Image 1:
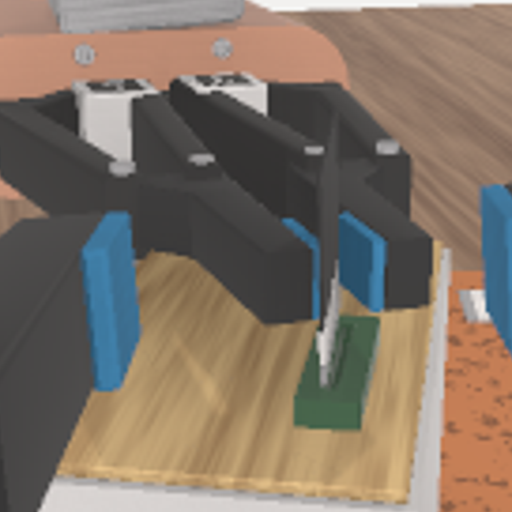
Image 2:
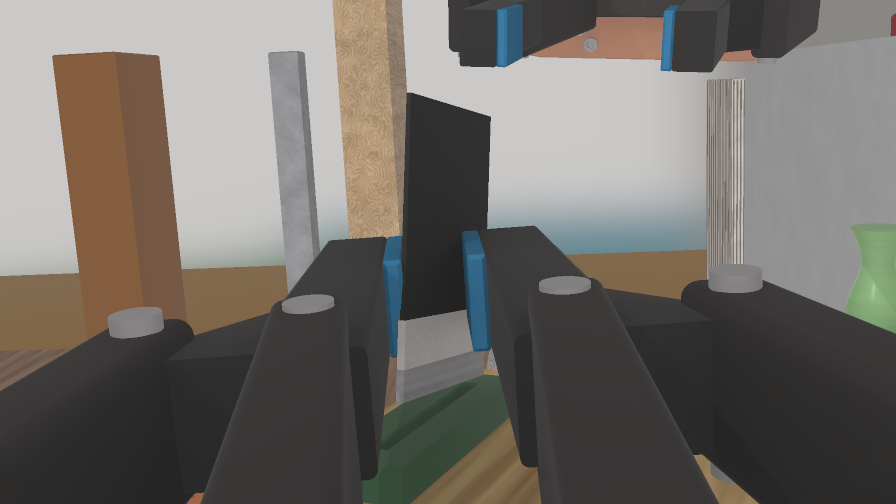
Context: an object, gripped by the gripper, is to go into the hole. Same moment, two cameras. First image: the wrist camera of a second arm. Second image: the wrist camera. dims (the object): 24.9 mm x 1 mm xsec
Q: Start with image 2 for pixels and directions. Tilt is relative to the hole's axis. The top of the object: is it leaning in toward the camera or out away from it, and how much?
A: Out away from the camera, 8 degrees
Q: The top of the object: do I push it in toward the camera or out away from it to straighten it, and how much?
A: In toward the camera, 8 degrees
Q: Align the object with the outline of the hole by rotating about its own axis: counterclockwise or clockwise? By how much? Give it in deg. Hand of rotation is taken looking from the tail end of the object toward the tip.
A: clockwise, 1°
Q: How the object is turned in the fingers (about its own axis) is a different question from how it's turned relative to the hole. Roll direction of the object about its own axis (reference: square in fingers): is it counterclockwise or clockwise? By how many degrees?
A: clockwise, 26°
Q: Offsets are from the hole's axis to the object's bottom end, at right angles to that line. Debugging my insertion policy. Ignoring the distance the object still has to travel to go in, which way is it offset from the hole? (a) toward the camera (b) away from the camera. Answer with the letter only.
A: b
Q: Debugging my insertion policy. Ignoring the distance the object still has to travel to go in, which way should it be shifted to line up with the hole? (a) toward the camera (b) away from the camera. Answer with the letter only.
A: a
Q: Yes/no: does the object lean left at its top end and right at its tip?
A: no
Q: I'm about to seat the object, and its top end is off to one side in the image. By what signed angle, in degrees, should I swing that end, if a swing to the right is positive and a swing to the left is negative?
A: -5°
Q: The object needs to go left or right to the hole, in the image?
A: Left
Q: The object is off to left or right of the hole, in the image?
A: Right
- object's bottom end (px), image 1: (330, 341)
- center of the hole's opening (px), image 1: (340, 355)
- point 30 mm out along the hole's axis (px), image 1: (343, 186)
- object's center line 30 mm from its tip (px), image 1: (328, 182)
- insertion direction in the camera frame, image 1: [-0.02, 0.94, 0.33]
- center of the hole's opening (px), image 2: (429, 412)
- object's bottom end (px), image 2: (443, 387)
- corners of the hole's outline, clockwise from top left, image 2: (373, 447), (465, 382), (476, 383), (386, 449)
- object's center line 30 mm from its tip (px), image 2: (450, 162)
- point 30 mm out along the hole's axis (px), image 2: (416, 188)
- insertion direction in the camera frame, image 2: [0.05, 0.98, 0.18]
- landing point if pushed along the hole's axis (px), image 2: (444, 409)
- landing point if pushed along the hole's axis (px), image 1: (330, 358)
